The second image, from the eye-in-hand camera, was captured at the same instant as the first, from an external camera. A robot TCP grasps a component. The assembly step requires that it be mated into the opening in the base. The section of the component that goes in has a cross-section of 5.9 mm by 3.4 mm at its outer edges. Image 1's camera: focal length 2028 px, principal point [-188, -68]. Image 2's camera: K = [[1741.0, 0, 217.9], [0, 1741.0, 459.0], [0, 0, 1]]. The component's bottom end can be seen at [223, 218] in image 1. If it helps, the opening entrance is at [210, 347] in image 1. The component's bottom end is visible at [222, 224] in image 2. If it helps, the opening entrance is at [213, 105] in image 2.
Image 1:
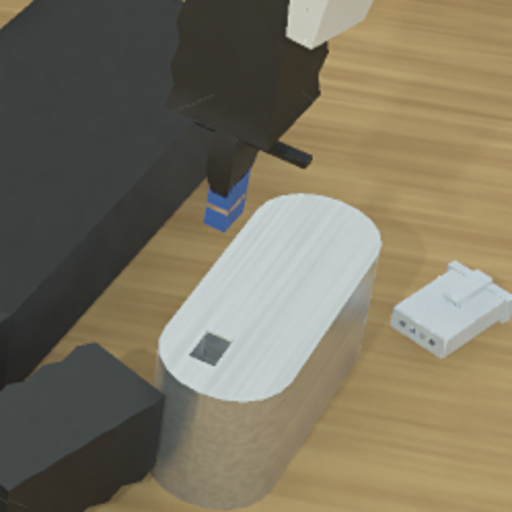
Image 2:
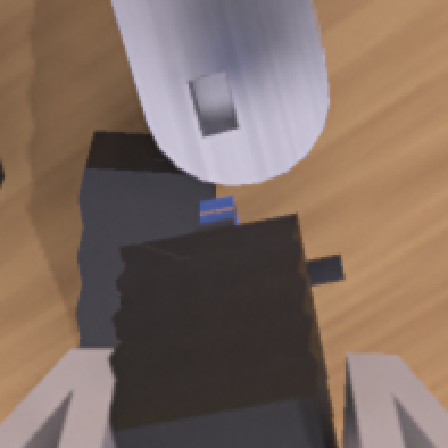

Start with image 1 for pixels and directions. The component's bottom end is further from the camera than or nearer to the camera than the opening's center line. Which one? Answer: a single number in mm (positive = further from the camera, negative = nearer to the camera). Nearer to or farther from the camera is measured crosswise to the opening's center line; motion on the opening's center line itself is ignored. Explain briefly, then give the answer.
Image 1: tip at [223, 218], opening at [210, 347]
Image 2: tip at [222, 224], opening at [213, 105]
Let g be the gap along the axis, d the offset away from image 1's camera, and s the offset to the right in image 1
s ≈ -1.0 mm
In image 1 it looks 18.6 mm out along the axis: 0.76 g + 0.65 d = 18.6
In image 2 it looks 11.6 mm out along the axis: 0.28 g - 0.76 d - 0.58 s = 11.6
Solving: g = 28.0 mm, d = -4.2 mm
=> -4.2

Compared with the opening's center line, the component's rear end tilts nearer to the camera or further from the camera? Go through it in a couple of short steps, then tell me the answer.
If it were straight, the component would be seen about 53° from end-on
It's seen about 51° from end-on
Its rear end leans 53 - 51 = 2° nearer to the camera, so its tip points further from the camera
=> Nearer

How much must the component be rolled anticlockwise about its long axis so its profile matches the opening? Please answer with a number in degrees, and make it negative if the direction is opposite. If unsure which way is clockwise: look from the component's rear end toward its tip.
4
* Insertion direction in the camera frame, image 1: [-0.02, 0.86, 0.50]
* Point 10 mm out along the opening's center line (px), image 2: [211, 132]
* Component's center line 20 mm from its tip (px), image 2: [225, 307]
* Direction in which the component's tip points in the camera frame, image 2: [-0.01, -0.49, 0.87]
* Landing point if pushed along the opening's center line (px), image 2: [225, 139]
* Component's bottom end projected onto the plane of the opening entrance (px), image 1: [201, 363]

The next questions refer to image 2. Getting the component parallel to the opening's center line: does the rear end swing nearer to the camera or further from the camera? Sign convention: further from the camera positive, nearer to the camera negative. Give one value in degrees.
-1
